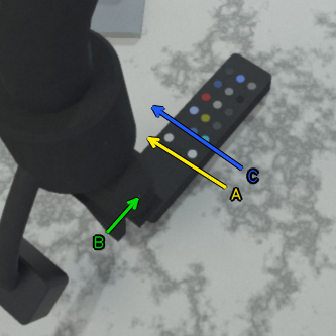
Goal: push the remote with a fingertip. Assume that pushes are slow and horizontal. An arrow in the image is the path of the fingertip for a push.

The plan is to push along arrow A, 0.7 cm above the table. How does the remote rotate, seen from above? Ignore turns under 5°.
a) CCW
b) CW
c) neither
b
